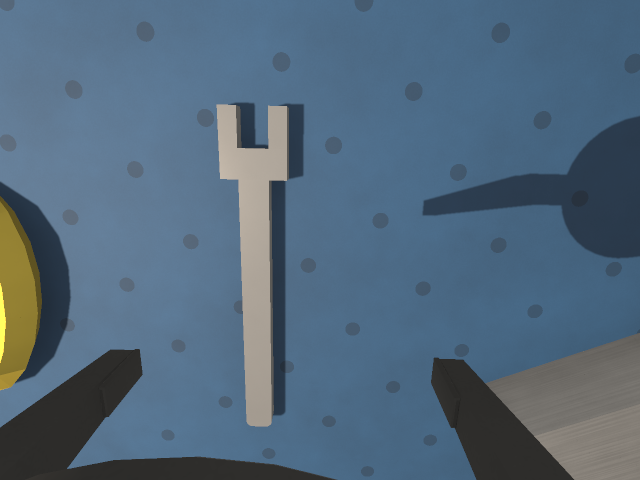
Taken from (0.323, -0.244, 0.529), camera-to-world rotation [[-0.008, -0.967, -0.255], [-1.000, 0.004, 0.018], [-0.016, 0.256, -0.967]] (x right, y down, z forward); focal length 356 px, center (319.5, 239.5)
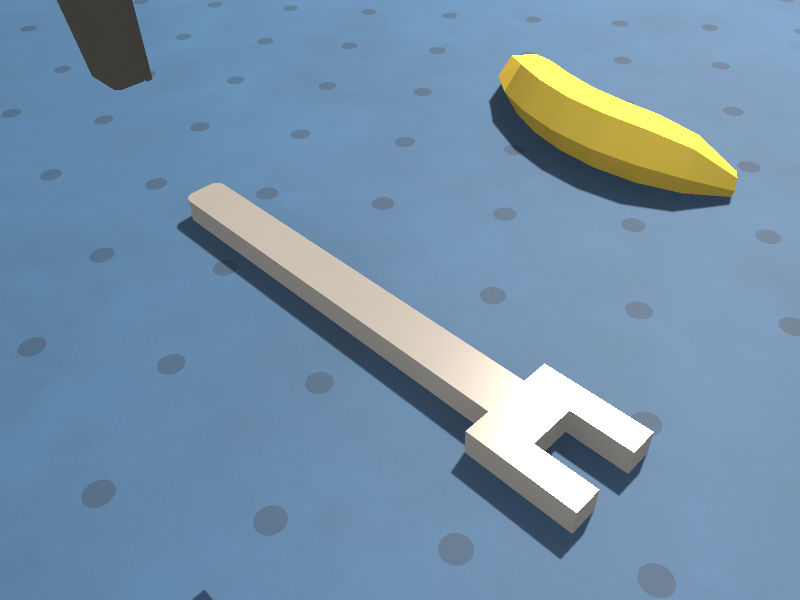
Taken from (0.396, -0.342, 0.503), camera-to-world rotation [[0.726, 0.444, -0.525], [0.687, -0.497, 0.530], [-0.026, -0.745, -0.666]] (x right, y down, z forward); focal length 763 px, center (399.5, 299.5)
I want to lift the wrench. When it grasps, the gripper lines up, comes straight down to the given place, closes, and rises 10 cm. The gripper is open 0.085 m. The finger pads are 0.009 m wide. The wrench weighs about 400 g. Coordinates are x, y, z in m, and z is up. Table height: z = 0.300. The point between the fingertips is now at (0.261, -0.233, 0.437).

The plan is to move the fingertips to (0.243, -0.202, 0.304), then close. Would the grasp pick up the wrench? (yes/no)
yes

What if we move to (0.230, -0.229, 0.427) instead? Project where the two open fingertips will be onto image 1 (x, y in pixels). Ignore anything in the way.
(159, 423) and (406, 430)

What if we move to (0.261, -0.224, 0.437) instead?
(114, 361) and (403, 369)

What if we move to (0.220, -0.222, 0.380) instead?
(191, 365) and (368, 370)
